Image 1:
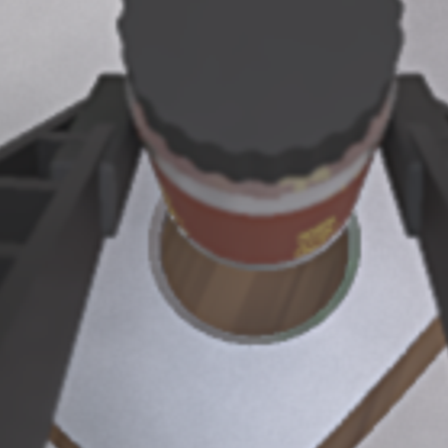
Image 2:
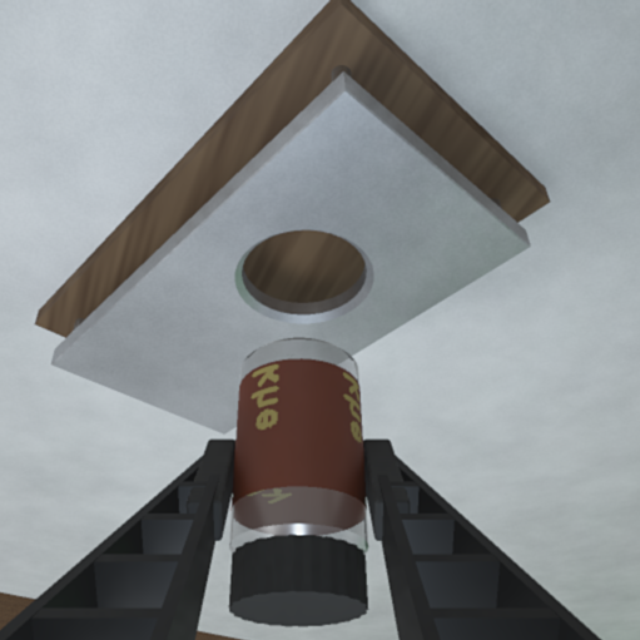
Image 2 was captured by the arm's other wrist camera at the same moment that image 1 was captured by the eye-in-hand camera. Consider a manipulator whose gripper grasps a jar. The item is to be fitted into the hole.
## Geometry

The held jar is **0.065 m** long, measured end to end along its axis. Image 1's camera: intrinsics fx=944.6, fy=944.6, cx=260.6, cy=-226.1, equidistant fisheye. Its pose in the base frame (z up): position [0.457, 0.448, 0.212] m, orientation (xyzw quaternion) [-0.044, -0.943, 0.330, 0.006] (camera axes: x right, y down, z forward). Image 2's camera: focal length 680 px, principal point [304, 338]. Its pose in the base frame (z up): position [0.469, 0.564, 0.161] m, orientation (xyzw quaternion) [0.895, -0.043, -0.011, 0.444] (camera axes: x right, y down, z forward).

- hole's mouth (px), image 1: [254, 242]
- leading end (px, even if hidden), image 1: [261, 179]
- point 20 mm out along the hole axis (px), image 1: [251, 223]
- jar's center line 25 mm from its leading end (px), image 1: [261, 133]
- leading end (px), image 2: [299, 367]
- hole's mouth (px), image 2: [304, 280]
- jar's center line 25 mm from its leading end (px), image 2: [299, 448]
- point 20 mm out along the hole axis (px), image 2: [305, 333]
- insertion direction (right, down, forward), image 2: [-0.02, -0.80, 0.60]
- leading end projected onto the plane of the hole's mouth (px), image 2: [298, 294]
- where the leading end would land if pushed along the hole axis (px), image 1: [263, 212]
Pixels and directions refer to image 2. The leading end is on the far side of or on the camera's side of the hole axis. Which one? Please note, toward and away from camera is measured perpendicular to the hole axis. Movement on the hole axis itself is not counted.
far side
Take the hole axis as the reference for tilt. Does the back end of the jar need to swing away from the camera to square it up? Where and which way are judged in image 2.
No
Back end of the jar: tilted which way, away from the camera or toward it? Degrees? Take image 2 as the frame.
Away from the camera, 2°
